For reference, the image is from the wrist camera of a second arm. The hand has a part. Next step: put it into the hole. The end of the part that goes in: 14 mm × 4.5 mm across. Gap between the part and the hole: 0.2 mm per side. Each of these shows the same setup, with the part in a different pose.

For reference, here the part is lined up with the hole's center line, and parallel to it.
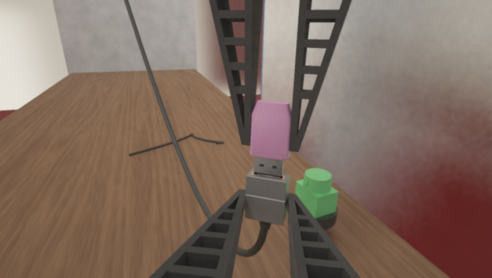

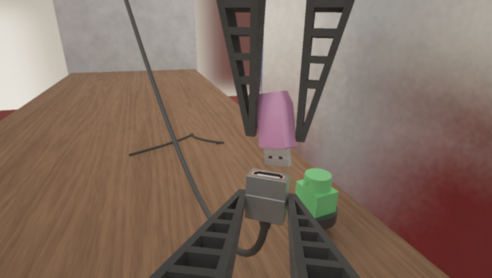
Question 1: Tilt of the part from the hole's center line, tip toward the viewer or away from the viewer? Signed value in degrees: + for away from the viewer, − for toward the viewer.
-10

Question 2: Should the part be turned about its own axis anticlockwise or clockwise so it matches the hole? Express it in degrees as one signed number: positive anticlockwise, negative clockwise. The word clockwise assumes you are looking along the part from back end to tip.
26

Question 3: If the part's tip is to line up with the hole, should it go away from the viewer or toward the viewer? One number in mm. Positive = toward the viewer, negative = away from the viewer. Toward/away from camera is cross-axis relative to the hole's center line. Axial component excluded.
-0.7

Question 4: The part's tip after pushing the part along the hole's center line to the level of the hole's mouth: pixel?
(278, 175)

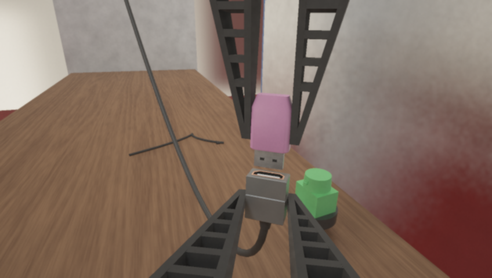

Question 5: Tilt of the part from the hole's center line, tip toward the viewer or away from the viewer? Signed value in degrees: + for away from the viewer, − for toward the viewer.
0

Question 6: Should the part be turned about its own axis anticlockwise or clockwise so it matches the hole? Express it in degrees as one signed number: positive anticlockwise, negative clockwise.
0

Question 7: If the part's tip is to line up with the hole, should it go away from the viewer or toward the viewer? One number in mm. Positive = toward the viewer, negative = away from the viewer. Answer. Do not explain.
-0.1

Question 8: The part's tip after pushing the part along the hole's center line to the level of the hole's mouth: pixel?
(268, 174)

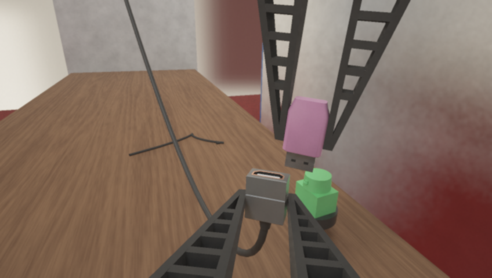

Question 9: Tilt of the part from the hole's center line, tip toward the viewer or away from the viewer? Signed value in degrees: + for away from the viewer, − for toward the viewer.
5

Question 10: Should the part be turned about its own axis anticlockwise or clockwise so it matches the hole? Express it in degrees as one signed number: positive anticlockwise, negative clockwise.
1

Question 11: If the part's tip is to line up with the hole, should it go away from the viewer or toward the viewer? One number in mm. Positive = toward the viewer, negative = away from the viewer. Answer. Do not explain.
5.4

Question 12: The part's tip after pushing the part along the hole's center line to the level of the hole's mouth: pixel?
(298, 173)

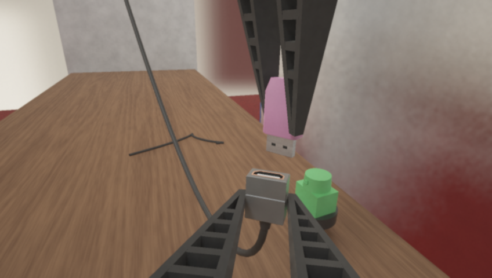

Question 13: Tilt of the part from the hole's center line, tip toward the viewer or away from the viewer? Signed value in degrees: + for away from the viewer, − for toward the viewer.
-1

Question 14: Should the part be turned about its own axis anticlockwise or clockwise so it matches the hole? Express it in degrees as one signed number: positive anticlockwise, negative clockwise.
20

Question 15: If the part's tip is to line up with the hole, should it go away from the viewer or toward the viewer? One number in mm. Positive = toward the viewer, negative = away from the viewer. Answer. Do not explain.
-0.8

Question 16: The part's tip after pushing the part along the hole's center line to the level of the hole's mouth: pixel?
(279, 176)

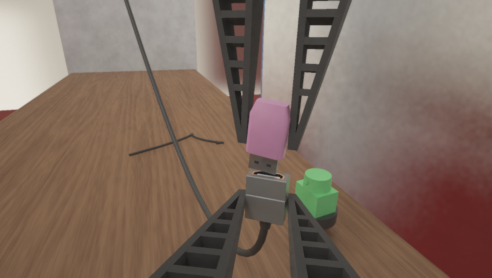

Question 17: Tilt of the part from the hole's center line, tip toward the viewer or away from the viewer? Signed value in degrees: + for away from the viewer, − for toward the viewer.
7

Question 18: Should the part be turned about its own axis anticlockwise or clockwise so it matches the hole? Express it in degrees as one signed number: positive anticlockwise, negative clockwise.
2

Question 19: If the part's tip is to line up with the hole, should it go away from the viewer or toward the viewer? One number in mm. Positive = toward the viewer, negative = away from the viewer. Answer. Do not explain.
1.9

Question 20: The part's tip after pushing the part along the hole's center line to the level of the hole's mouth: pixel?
(262, 172)
